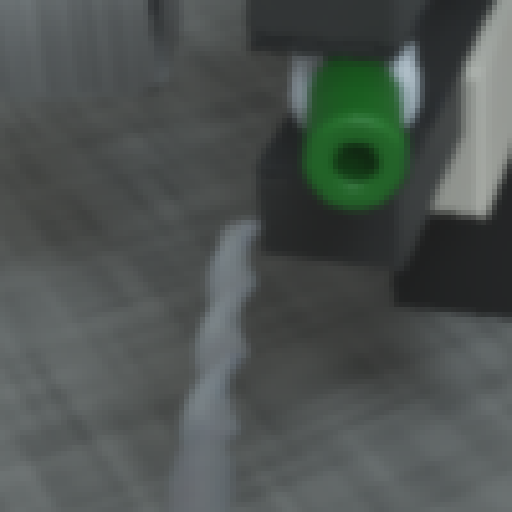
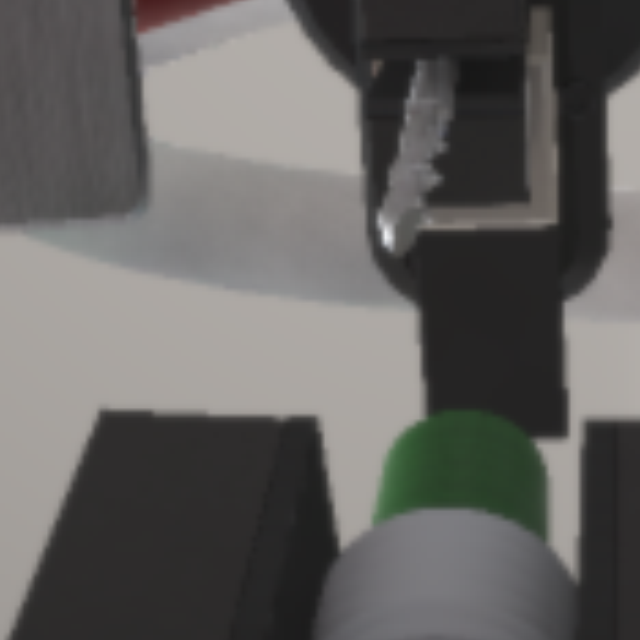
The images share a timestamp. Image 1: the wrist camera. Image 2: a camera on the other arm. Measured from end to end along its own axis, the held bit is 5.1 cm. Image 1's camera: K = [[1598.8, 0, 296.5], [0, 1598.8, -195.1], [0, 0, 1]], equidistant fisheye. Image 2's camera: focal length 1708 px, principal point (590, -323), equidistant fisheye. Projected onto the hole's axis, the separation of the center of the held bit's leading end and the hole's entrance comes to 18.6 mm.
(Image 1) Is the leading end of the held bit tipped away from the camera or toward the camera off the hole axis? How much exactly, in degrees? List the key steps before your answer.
Leading end at (240, 232)
30 mm back along its center line: (202, 480)
If it were straight, that would be at (208, 487)
The difference has a component of 6.6 px toward the camera
At about 13.73 px/mm, that's 6.6 / 13.73 = 0.5 mm
Its rear end leans asin(0.5 / 30) = 1° that way, so its leading end points away from the camera
Answer: away, 1°
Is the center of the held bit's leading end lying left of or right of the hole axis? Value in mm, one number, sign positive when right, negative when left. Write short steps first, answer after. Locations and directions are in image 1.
Leading end at (240, 232), hole at (355, 165)
Gap along the axis ≈ 18.6 mm
Pushed straight in, it lands at (253, 123)
Its miss has a component of 104.5 px left
Scale that way ≈ 12.04 px/mm
Offset = 104.5 / 12.04 = 8.7 mm
Answer: -8.7
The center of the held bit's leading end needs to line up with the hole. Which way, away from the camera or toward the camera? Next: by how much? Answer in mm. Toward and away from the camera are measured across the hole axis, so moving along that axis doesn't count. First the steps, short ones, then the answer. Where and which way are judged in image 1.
Image 1: leading end at (240, 232), hole at (355, 165)
Image 2: leading end at (405, 231), hole at (465, 480)
Let g be the gap along the axis, d the offset away from image 1's camera, and s the offset to the right in image 1
s ≈ -8.7 mm
In image 1 it looks 4.7 mm out along the axis: 0.45 g + 0.89 d + 0.06 s = 4.7
In image 2 it looks -5.3 mm across the axis (right is positive): 0.98 d + 0.22 s = -5.3
Solving: g = 18.4 mm, d = -3.5 mm
Answer: away, 3.5 mm
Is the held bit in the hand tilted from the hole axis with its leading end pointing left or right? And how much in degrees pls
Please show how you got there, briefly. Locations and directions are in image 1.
Leading end at (240, 232)
30 mm back along its center line: (202, 480)
If it were straight, that would be at (208, 487)
The difference has a component of 7.0 px left
At about 18.0 px/mm, that's 7.0 / 18.0 = 0.4 mm
Its rear end leans asin(0.4 / 30) = 1° that way, so its leading end points right
Answer: right, 1°
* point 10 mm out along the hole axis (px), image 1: (356, 222)
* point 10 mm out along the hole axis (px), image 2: (472, 407)
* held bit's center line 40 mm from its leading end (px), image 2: (434, 85)
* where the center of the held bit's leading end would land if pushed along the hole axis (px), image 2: (376, 338)
